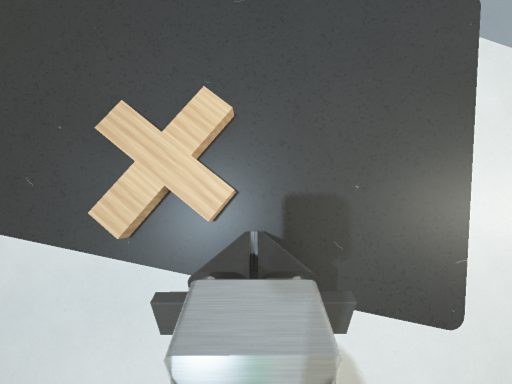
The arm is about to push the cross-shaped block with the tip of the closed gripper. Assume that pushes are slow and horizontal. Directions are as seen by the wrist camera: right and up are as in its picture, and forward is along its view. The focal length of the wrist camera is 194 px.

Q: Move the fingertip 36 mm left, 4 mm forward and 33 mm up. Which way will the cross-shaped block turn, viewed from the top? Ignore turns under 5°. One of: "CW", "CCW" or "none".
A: none

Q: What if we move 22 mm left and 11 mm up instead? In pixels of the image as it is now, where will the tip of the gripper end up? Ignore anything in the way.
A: (223, 223)

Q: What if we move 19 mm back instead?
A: (253, 246)

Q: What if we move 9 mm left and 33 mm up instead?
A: (240, 190)

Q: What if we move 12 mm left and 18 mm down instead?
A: (236, 264)

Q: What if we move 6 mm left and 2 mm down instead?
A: (245, 241)
